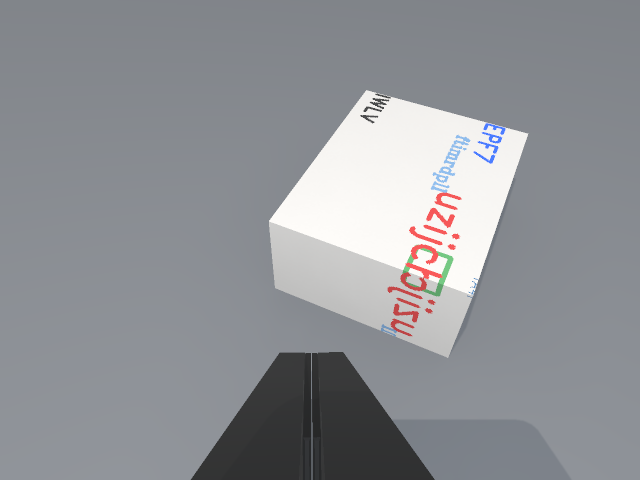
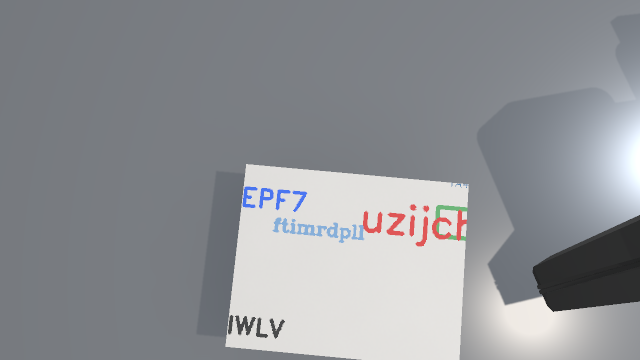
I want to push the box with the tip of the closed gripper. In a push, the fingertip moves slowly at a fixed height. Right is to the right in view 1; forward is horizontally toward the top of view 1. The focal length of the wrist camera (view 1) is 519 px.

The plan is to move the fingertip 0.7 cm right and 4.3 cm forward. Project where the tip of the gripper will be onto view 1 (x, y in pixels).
(336, 243)

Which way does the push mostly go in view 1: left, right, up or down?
up

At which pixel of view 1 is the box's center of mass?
(402, 210)

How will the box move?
It slides, and turns clockwise by about 10° (seen from above).

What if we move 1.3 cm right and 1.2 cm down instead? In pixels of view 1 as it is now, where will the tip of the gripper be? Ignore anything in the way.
(362, 405)

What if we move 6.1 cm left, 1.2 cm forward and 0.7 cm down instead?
(74, 350)

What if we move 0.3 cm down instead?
(311, 389)
